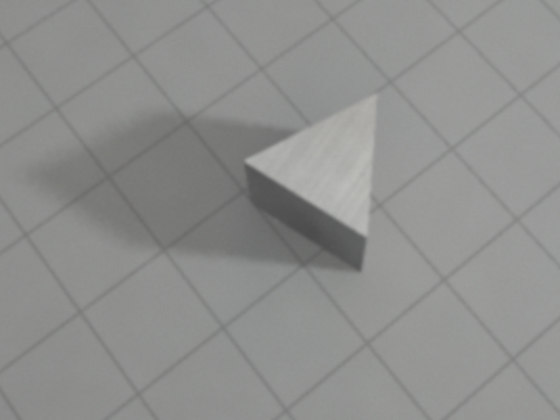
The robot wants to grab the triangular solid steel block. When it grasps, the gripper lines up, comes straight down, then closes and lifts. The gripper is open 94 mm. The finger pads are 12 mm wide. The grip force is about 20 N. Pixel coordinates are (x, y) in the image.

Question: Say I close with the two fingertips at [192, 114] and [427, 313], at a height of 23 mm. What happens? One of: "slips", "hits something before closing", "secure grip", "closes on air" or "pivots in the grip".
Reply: secure grip
